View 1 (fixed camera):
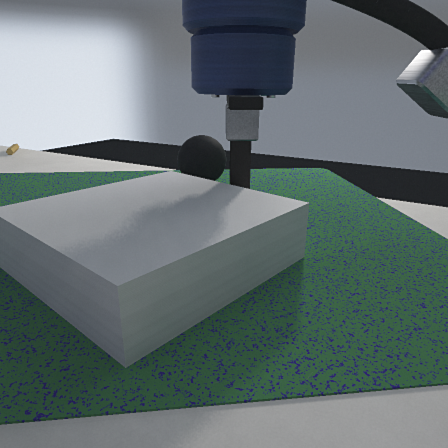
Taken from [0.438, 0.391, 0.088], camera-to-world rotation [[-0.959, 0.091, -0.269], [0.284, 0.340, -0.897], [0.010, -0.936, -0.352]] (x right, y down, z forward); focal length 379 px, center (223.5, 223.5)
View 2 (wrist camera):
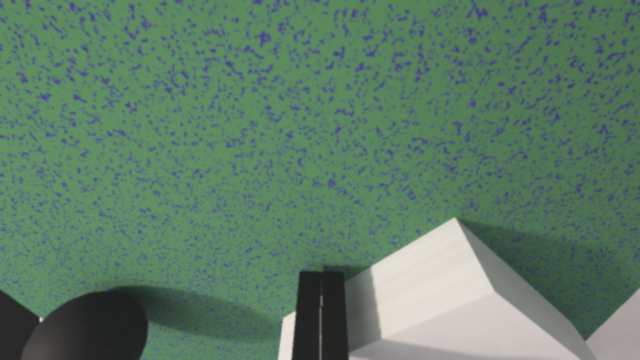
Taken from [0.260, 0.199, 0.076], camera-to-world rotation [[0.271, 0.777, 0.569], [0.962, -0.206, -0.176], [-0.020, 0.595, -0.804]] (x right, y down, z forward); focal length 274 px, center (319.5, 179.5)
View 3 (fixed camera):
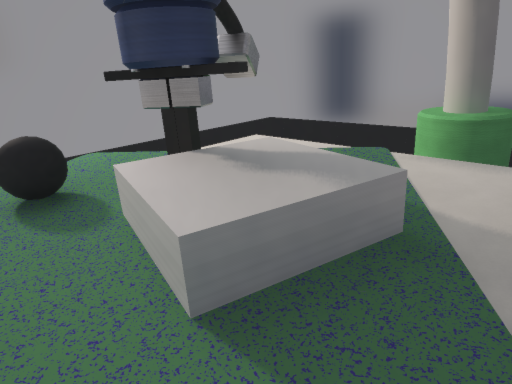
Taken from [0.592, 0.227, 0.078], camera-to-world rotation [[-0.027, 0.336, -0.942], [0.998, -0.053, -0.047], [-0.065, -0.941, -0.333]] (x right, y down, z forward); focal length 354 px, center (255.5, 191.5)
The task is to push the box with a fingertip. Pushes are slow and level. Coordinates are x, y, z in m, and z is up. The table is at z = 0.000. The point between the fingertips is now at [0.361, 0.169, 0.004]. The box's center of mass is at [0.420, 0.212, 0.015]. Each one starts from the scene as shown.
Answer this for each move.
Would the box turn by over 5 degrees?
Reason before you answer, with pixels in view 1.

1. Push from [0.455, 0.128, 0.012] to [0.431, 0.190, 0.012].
Center of mass: [156, 234]
Path: [88, 198] to [131, 227]
Looking along the push, its line passes 0.002 m right of the center of mass.
That leaves almost no lever to turn it.
Answer: No.

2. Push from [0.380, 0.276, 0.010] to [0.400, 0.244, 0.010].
Center of mass: [156, 234]
Path: [280, 298] to [209, 268]
The line of the push goes through the center of mass.
That leaves almost no lever to turn it.
Answer: No.

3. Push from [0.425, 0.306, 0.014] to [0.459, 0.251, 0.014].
Center of mass: [156, 234]
Path: [179, 362] to [66, 284]
Looking along the push, its line passes 0.054 m left of the center of mass.
Pushing on the left turns it clockwise.
Answer: Yes.

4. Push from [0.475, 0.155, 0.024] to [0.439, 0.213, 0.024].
Center of mass: [156, 234]
Path: [49, 194] to [115, 221]
Looking along the push, its line passes 0.017 m right of the center of mass.
Pushing on the right turns it counterclockwise.
Answer: Yes.

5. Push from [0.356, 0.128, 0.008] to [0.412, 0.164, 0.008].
Center of mass: [156, 234]
Path: [228, 193] to [159, 215]
Looking along the push, its line passes 0.037 m right of the center of mass.
Pushing on the right turns it counterclockwise.
Answer: Yes.

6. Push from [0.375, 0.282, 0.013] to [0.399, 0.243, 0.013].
Center of mass: [156, 234]
Path: [301, 295] to [211, 259]
Looking along the push, its line passes 0.001 m right of the center of mass.
That leaves almost no lever to turn it.
Answer: No.

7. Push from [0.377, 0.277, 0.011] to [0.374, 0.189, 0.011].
Center of mass: [156, 234]
Path: [290, 296] to [229, 219]
Looking along the push, its line passes 0.045 m right of the center of mass.
Pushing on the right turns it counterclockwise.
Answer: Yes.

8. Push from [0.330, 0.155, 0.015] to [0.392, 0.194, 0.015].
Center of mass: [156, 234]
Path: [274, 192] to [201, 217]
Looking along the push, its line passes 0.001 m right of the center of mass.
That leaves almost no lever to turn it.
Answer: No.
